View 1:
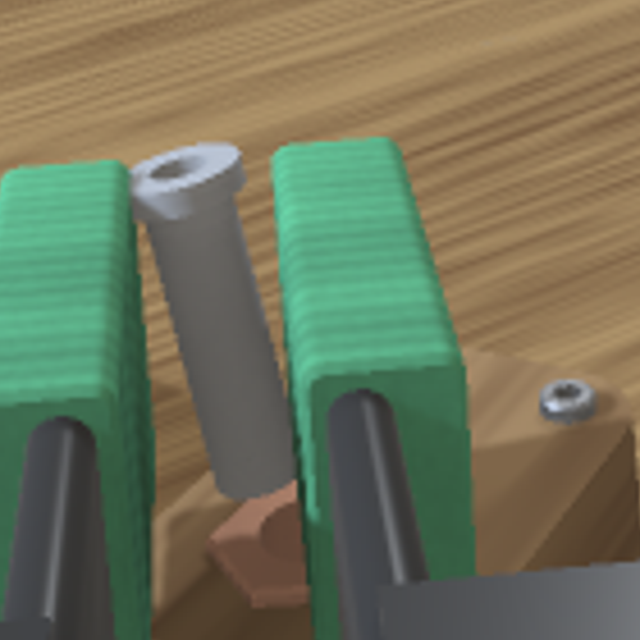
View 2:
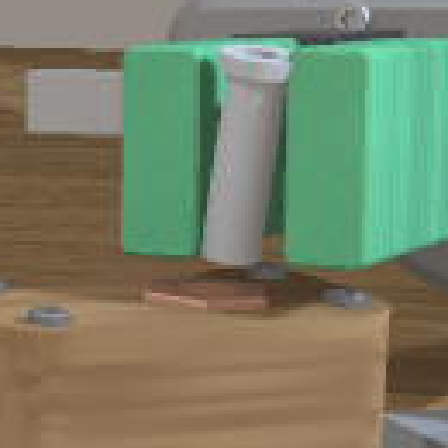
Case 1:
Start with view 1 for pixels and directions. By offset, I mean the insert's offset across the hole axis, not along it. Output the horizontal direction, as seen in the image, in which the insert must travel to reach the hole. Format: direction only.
right
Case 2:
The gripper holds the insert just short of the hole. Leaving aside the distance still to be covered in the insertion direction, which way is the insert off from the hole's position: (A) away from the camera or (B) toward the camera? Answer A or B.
A
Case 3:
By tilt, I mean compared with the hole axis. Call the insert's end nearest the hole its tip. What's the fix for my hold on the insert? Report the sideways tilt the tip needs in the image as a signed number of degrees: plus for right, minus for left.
-7°
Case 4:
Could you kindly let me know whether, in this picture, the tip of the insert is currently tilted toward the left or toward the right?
The tip is tilted toward the right.
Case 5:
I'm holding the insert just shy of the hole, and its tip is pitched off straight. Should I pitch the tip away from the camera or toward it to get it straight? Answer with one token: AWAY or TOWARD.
AWAY
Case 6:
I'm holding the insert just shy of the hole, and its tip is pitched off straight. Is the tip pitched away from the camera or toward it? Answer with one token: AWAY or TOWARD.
TOWARD
